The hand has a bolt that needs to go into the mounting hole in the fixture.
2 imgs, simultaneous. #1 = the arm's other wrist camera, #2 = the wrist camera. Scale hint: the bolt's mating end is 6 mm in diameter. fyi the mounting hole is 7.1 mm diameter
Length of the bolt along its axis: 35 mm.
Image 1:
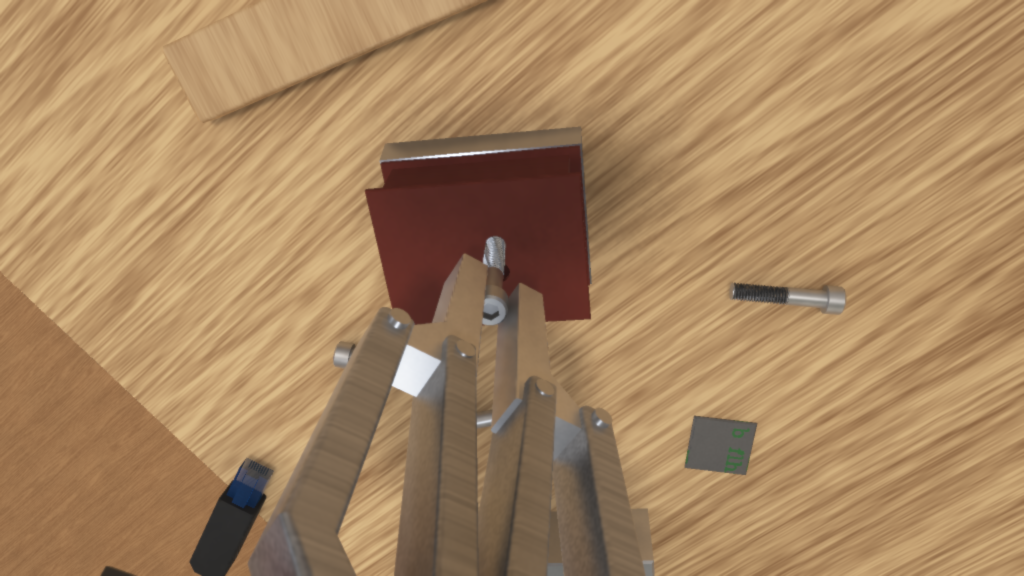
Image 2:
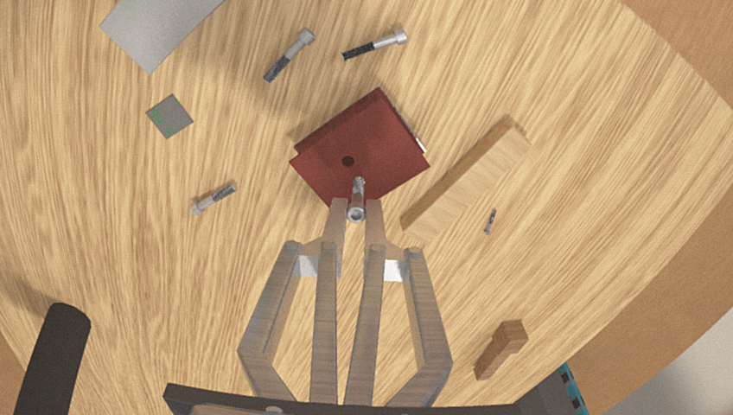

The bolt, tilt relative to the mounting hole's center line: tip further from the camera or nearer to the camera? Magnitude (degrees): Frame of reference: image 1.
0°
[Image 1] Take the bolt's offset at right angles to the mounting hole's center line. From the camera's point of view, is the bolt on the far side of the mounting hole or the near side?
The near side
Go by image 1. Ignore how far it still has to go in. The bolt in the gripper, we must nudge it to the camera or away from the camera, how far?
Away from the camera, 11.4 mm.
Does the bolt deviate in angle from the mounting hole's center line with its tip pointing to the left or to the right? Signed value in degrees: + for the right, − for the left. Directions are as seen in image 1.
-3
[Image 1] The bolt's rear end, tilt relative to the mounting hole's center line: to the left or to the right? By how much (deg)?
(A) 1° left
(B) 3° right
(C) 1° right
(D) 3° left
B
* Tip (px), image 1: (495, 244)
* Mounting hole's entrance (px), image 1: (498, 272)
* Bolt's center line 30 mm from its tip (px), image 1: (490, 300)
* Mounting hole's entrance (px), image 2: (347, 161)
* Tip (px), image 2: (358, 181)
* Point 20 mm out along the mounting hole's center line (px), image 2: (347, 178)
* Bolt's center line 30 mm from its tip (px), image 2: (356, 210)
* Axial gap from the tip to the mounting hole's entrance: 4.0 mm
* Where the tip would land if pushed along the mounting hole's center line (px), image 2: (358, 177)
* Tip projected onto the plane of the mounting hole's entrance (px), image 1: (496, 238)
